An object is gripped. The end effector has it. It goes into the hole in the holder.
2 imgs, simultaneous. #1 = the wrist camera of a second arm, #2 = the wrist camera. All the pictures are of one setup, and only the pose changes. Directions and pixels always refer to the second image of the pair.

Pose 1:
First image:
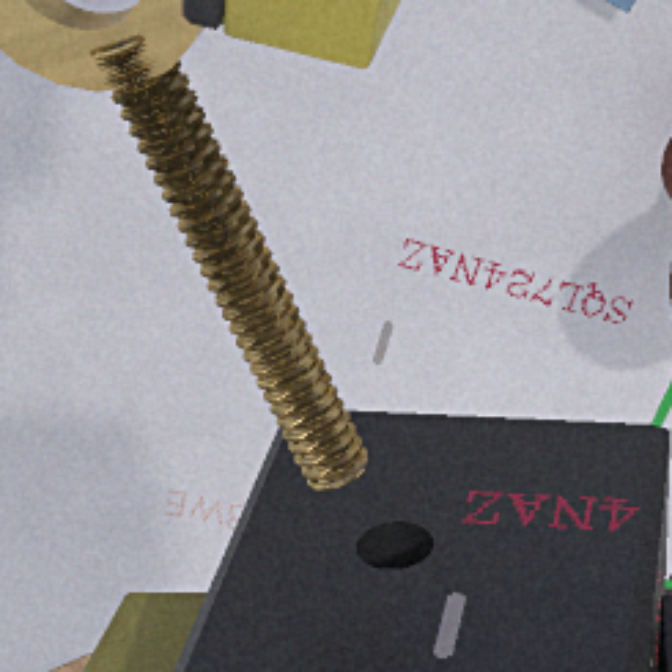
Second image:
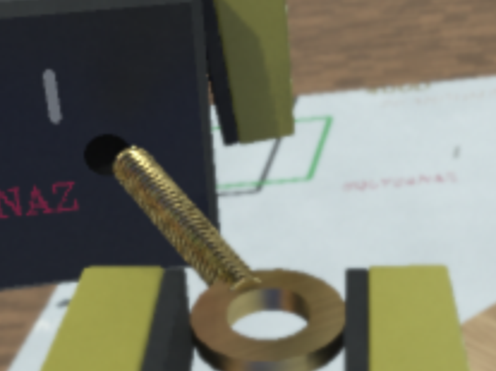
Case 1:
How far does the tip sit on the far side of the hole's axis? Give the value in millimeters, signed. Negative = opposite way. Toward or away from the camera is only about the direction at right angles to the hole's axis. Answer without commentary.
-3.1
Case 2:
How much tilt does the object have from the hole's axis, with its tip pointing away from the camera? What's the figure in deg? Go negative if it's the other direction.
-2
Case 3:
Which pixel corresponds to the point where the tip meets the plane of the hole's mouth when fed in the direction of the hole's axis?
x=125, y=131

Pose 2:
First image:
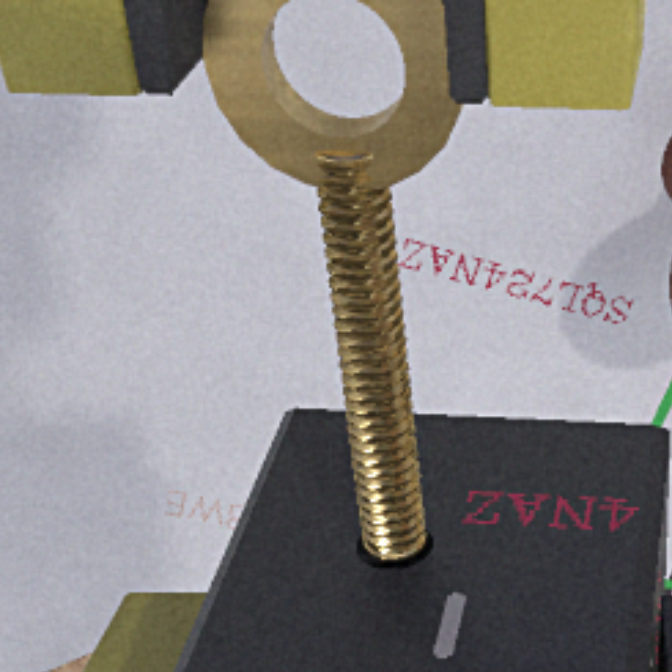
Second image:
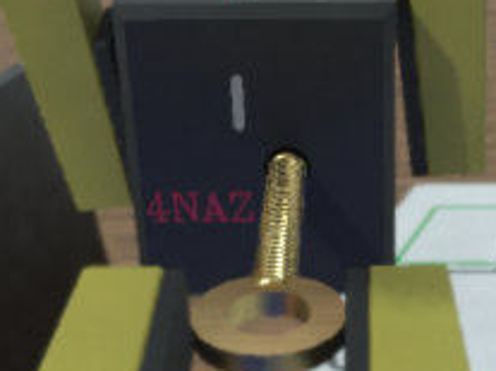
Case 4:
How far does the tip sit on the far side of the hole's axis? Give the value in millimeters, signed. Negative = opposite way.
0.2
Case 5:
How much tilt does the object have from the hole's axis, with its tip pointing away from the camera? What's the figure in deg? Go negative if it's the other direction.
0
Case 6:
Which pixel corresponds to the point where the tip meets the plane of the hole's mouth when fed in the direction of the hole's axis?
x=287, y=169
